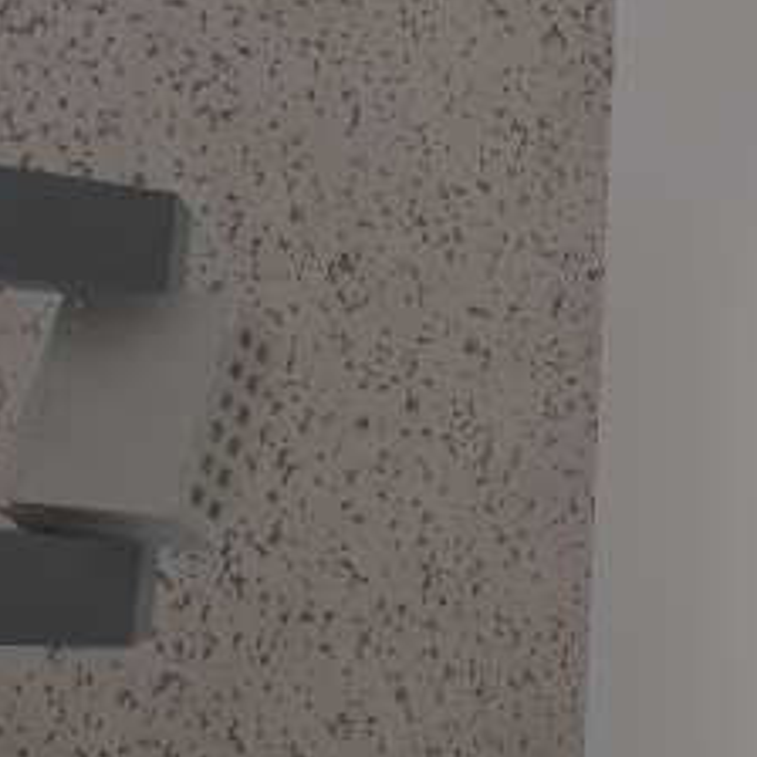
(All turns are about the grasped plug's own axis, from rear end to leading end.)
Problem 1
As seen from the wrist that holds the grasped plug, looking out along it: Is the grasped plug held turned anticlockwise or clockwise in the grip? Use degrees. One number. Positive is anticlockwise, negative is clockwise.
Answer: +20.0

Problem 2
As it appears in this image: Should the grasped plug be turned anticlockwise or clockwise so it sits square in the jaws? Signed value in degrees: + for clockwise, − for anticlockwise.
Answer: -20.0
